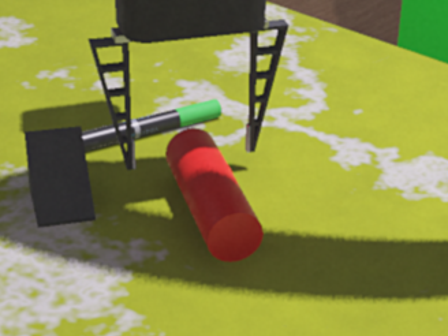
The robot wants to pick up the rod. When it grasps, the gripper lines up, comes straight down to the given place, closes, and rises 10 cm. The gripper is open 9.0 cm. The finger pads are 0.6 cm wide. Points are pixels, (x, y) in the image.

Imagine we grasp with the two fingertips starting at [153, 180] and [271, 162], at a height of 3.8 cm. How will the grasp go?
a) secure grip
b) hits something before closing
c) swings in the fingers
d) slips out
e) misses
d
